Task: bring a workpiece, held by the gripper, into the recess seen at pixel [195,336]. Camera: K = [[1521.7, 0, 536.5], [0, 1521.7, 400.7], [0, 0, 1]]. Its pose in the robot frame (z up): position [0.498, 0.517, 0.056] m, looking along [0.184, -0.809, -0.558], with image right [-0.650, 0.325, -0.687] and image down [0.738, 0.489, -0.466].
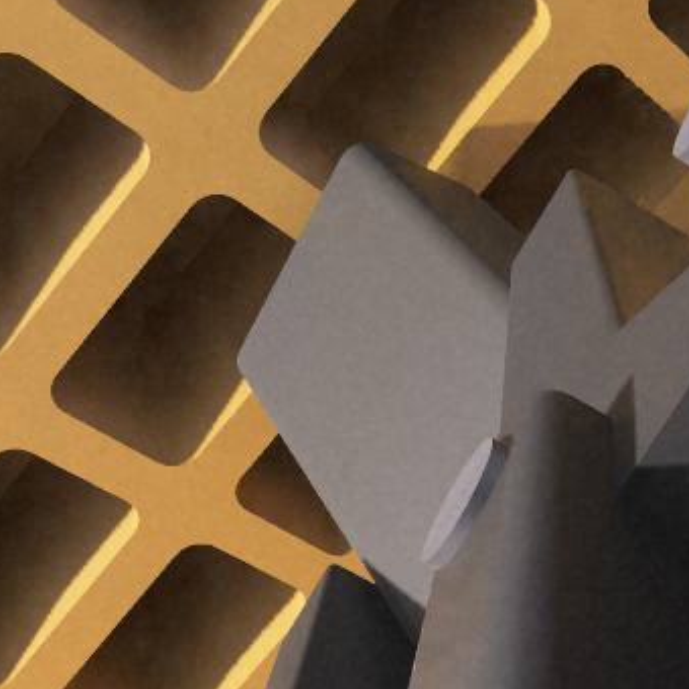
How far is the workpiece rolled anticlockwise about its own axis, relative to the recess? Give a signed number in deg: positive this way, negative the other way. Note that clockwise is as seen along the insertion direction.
11
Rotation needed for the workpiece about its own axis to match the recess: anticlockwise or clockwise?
Clockwise
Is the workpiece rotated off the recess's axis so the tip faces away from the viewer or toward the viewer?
Toward
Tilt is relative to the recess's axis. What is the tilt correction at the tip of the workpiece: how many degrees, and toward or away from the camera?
2° away from the camera
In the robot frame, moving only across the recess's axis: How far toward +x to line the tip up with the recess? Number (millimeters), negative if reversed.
12.7
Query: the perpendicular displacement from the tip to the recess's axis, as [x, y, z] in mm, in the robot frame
[12.7, 0.0, 8.0]
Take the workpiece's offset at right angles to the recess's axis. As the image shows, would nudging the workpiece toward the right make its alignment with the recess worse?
Yes
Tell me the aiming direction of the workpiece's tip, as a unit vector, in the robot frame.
[0.08, -0.99, 0.10]
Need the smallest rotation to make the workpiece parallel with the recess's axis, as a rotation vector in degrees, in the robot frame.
[5, 0, -5]
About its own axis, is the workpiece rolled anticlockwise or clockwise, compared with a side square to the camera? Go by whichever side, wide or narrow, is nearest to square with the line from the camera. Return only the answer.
Anticlockwise
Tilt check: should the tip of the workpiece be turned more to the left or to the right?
right
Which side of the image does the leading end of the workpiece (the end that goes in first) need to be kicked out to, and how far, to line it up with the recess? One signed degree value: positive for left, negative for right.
-7°
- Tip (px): (357, 281)
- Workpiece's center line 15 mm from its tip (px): (422, 357)
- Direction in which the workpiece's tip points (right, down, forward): [-0.44, -0.47, 0.76]
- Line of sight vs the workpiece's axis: 32 degrees
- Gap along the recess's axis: 1.5 mm
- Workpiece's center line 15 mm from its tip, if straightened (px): (400, 360)
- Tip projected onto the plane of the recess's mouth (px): (353, 274)
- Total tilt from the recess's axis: 7 degrees
